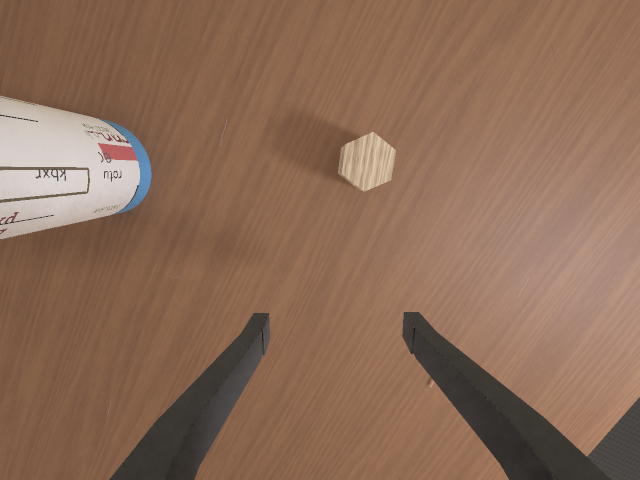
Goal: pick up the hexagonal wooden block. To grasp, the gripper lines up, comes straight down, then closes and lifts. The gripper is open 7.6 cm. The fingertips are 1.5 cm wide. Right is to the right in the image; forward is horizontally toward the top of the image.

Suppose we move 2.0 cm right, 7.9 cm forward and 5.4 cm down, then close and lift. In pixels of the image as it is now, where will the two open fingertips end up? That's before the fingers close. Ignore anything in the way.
(306, 180) and (417, 180)

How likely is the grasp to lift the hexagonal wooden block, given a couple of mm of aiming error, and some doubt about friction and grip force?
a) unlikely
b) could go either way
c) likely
c

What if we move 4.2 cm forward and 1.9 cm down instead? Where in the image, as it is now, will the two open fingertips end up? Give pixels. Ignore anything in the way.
(271, 245) and (397, 244)

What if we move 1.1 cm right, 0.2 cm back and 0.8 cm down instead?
(290, 322) and (417, 321)

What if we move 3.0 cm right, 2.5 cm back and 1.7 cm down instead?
(321, 347) and (439, 346)
